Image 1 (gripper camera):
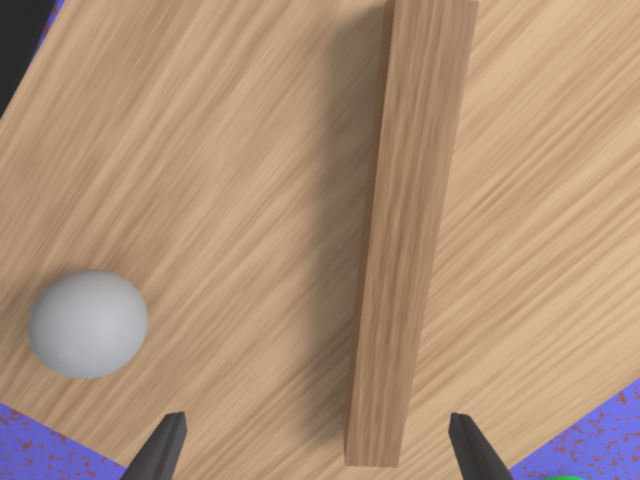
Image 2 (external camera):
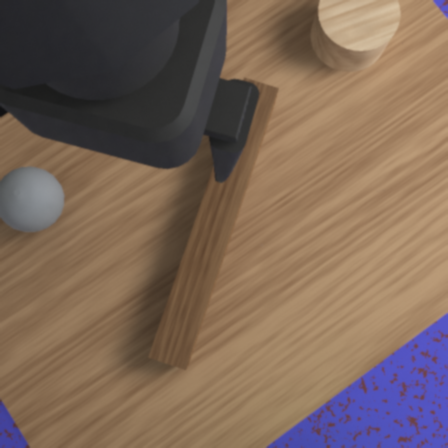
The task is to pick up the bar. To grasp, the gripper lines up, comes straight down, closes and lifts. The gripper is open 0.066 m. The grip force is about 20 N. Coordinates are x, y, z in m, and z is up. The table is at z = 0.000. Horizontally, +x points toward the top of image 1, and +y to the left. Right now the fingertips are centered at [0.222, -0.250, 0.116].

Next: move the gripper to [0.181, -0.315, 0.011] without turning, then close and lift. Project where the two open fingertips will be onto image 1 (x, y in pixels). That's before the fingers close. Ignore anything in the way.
[383, 320] and [515, 321]

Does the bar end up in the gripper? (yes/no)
no
